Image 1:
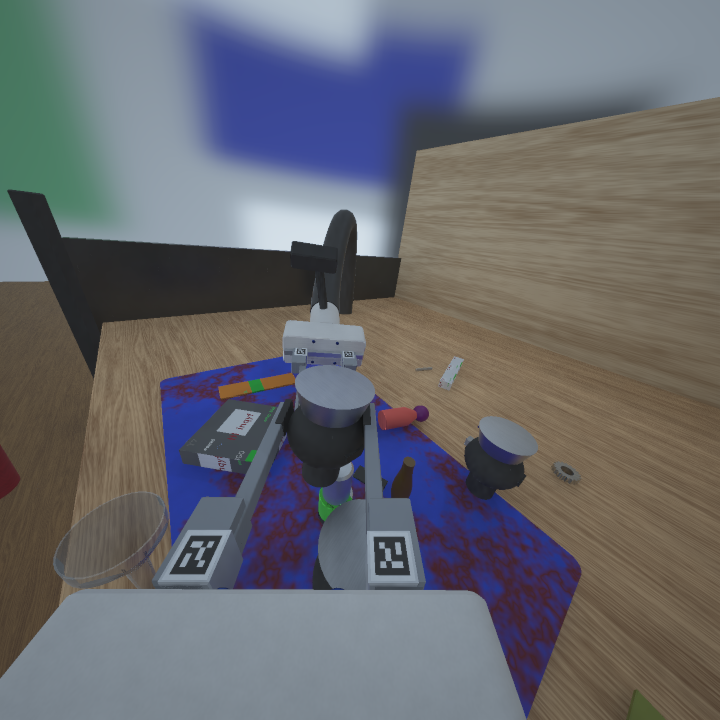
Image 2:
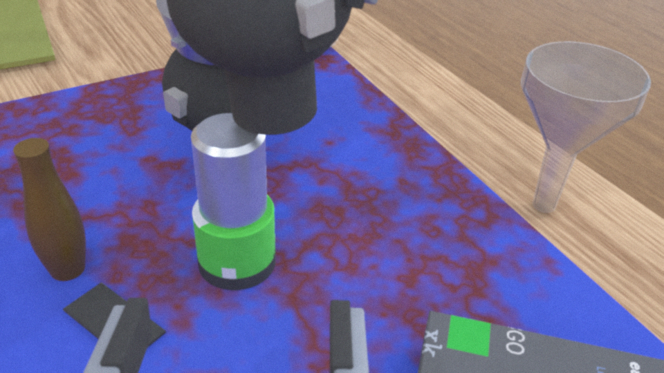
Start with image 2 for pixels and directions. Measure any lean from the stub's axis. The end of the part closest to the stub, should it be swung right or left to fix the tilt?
It should be swung left.

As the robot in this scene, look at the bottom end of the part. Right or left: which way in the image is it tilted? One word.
right

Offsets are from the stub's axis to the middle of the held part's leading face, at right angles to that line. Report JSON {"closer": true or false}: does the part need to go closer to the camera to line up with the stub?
{"closer": true}

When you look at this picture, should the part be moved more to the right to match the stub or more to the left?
left

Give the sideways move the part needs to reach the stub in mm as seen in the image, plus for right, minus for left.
-16.6 mm

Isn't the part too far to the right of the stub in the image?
Yes
